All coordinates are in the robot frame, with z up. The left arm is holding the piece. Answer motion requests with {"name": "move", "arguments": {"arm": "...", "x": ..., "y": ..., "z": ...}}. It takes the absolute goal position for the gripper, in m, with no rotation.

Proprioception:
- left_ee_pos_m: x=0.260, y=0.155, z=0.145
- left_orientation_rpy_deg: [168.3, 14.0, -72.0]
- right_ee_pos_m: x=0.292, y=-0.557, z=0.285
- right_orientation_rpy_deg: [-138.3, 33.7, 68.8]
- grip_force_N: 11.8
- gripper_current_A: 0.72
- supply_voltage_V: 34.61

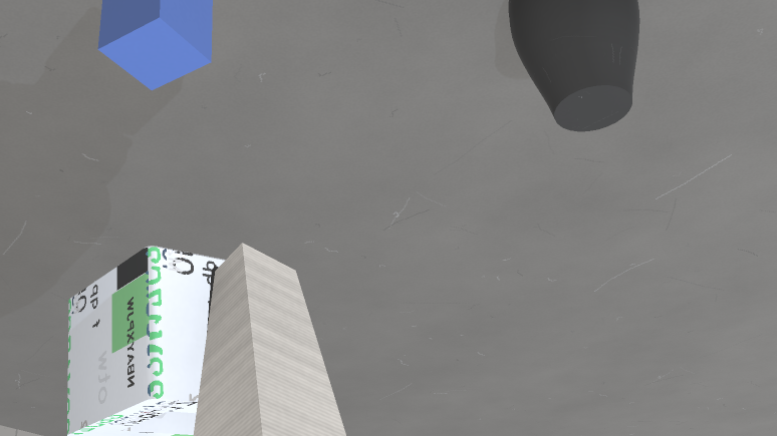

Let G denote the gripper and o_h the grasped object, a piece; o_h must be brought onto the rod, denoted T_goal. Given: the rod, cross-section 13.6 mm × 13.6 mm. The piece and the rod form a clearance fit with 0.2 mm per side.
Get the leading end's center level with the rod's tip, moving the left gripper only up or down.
{"name": "move", "arguments": {"arm": "left", "x": 0.260, "y": 0.155, "z": 0.104}}

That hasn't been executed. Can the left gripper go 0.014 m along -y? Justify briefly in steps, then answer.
Now at x=0.260, y=0.155, z=0.145
Move by x=0.000, y=-0.014, z=0.000
x: 0.260 + 0.000 = 0.260
y: 0.155 - 0.014 = 0.141
z: 0.145 + 0.000 = 0.145
Final answer: {"name": "move", "arguments": {"arm": "left", "x": 0.260, "y": 0.141, "z": 0.145}}

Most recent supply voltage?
34.61 V
